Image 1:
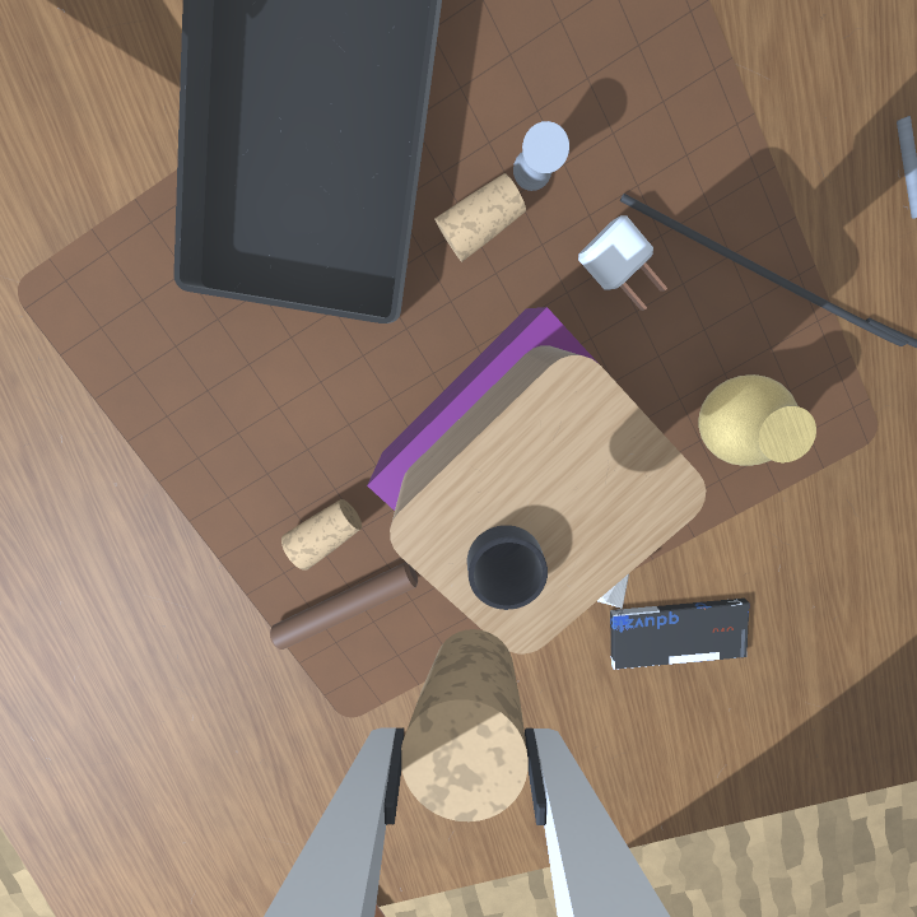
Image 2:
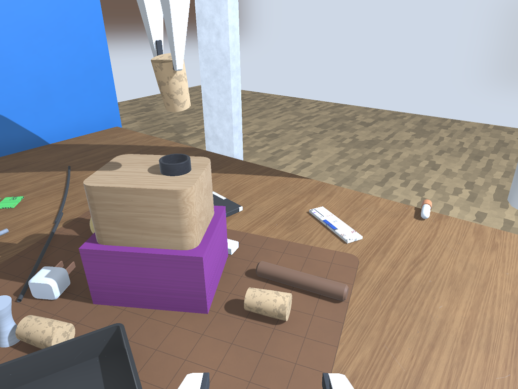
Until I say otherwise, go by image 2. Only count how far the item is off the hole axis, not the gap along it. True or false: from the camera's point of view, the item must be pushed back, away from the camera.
True

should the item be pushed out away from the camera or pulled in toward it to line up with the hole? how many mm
pushed out away from the camera, 11.4 mm

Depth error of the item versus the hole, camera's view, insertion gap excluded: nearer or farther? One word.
nearer

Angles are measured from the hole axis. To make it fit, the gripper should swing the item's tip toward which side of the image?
Left

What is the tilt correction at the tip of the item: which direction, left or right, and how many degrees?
Left, 7°

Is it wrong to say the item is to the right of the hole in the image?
No

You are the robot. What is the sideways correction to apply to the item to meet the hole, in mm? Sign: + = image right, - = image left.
-7.2 mm

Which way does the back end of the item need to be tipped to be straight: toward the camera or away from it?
The back end needs to be tipped away from the camera.

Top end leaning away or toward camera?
toward
